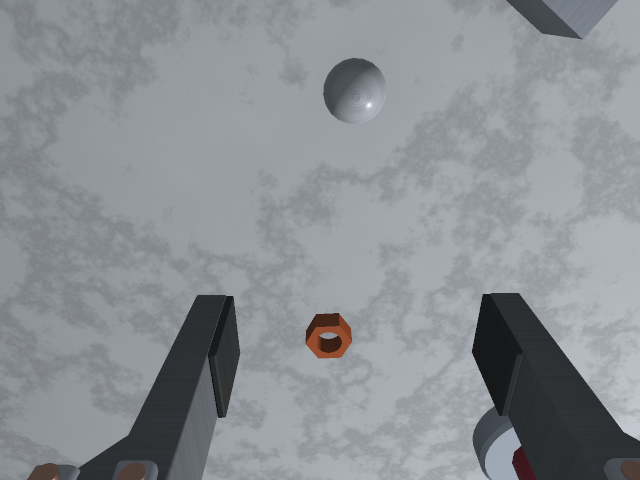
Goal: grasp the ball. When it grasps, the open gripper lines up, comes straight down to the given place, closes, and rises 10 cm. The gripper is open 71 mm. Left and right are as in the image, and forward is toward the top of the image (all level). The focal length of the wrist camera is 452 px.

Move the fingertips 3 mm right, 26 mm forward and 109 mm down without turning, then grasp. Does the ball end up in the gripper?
No.

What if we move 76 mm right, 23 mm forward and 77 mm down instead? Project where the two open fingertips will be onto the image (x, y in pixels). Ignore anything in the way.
[441, 167] and [609, 165]
